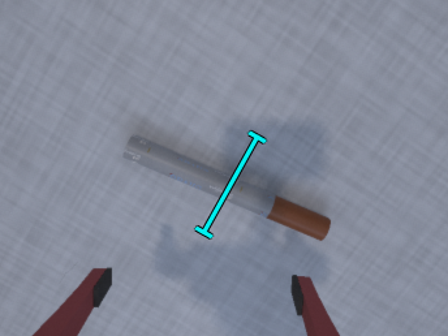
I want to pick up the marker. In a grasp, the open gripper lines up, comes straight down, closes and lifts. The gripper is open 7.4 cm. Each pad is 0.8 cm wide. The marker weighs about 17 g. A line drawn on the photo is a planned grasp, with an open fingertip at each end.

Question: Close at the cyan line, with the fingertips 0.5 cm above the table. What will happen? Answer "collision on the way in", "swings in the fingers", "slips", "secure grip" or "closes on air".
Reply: secure grip
